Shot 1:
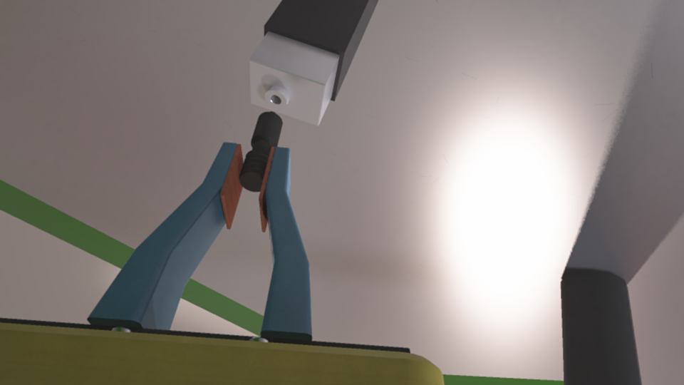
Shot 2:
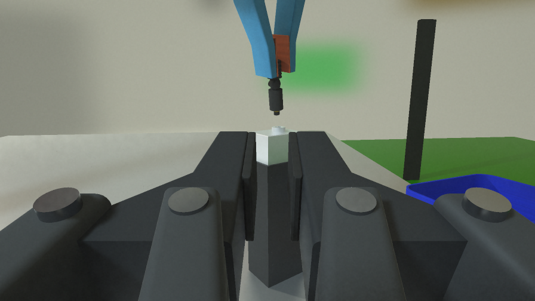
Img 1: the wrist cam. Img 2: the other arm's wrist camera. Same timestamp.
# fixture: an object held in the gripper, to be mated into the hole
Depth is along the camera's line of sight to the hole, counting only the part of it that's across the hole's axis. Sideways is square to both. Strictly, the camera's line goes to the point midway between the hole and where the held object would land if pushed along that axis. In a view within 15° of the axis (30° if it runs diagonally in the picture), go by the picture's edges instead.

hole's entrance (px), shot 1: (275, 99)
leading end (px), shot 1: (272, 115)
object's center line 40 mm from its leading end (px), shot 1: (256, 170)
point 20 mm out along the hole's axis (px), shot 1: (260, 126)
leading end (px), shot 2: (276, 114)
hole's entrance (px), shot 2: (278, 126)
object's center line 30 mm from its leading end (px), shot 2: (274, 81)
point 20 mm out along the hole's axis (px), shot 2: (278, 104)
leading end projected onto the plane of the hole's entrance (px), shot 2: (276, 127)
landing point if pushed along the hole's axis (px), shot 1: (280, 100)
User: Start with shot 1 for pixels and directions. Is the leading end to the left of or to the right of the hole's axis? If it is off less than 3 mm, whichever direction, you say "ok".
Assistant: ok
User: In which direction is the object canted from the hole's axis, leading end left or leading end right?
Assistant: left
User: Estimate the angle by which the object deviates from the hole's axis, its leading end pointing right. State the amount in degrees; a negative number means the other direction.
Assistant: -8
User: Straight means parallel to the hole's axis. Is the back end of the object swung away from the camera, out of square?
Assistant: No
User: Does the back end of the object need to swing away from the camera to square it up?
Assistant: Yes
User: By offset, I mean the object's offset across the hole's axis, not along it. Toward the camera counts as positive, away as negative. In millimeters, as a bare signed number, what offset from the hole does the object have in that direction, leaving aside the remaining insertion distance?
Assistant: 1.5
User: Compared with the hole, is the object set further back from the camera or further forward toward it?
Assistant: Further forward
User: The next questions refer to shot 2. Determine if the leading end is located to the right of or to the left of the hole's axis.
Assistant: left
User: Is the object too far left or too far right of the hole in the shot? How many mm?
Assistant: Left, 1.6 mm
